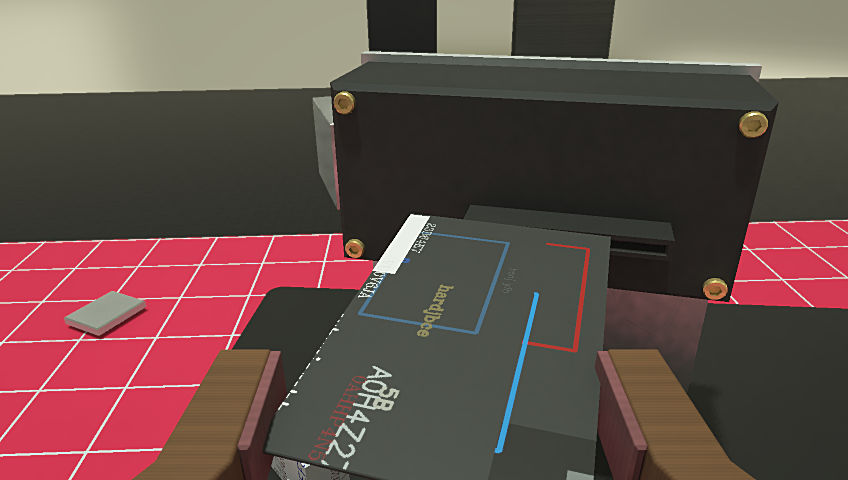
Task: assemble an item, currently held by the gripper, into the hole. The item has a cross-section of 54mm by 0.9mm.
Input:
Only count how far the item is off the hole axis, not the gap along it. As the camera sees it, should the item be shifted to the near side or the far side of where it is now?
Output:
the far side
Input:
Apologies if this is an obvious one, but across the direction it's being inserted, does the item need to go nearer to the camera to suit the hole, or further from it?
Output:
further
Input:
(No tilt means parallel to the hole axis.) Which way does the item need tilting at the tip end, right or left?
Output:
Left
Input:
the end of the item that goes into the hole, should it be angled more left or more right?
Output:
left
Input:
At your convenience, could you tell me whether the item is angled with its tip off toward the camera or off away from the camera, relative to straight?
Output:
Toward
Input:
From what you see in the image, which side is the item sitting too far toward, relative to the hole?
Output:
The left
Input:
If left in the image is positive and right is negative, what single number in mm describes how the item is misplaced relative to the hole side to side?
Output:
+16 mm
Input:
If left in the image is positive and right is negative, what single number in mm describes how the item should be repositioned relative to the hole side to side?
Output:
-16 mm
